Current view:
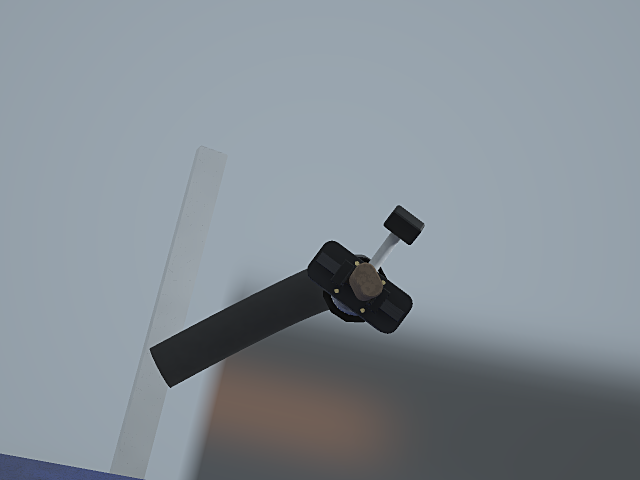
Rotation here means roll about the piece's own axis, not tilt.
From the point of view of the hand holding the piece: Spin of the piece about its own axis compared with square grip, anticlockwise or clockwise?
anticlockwise
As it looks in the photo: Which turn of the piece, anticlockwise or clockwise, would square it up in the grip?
anticlockwise
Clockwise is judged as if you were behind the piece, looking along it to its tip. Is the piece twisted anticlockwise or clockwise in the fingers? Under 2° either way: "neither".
anticlockwise
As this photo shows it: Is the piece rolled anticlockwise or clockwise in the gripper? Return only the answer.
clockwise
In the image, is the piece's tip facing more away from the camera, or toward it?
toward
